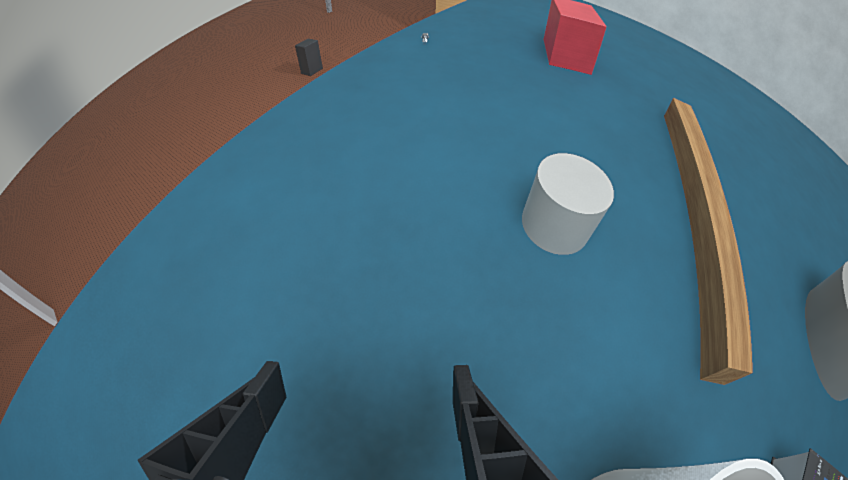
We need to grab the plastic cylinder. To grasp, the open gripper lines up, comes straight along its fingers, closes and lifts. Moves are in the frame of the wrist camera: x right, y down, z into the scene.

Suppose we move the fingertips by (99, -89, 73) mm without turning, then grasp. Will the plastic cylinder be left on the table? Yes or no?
No
